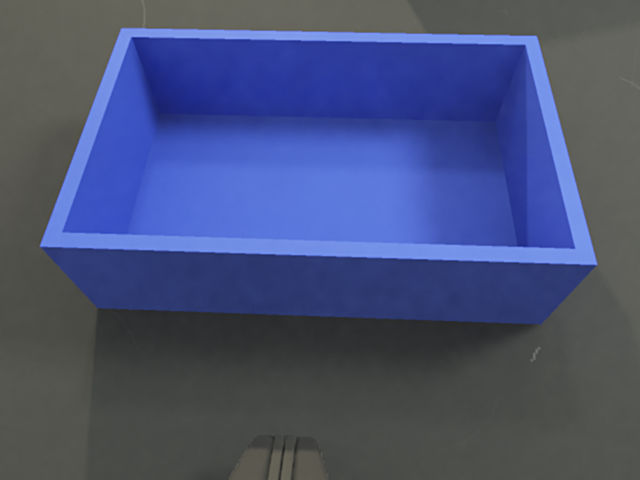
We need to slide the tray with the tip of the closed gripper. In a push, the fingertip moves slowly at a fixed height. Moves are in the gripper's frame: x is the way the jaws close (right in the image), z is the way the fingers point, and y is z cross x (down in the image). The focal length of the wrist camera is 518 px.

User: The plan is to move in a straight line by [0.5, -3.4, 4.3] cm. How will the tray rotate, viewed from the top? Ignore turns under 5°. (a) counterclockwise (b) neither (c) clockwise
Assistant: b

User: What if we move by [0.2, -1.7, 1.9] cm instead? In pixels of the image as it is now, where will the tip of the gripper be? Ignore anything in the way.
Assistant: [299, 336]

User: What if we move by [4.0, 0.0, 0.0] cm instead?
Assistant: [462, 450]
